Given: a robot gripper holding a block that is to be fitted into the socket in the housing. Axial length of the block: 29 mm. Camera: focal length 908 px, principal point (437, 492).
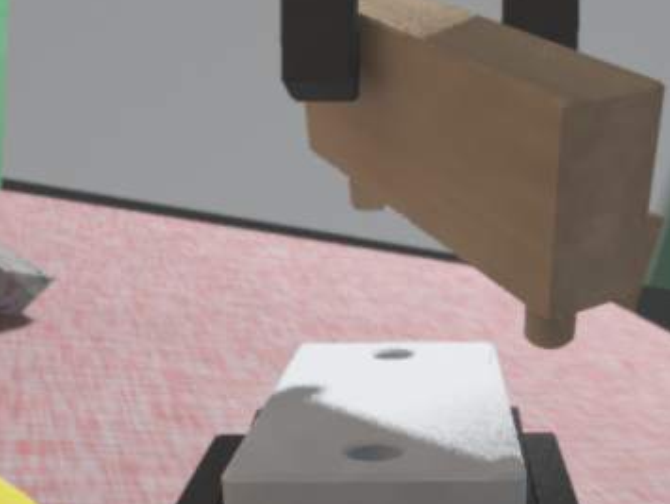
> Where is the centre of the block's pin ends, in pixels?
(448, 264)
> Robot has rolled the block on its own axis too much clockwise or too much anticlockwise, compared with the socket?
anticlockwise
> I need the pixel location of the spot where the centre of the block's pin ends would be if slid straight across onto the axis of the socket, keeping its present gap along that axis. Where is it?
(381, 266)
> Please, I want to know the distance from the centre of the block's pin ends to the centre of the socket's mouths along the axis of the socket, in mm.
17.4 mm
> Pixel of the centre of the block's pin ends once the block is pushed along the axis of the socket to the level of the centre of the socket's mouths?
(448, 390)
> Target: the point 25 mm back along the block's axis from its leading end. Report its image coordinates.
(446, 62)
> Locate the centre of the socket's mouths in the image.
(385, 393)
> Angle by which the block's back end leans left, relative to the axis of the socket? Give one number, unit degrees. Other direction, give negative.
1
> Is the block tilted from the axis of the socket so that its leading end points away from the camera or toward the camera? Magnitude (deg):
Away, 17°
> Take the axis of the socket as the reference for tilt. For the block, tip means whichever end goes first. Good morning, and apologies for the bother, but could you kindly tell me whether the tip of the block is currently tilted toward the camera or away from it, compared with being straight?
Away
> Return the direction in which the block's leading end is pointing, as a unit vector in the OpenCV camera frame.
[0.02, 0.77, 0.64]
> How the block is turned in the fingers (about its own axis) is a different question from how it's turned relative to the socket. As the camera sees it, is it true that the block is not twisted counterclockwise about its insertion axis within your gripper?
No
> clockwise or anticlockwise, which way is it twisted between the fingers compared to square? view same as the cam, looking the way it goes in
anticlockwise
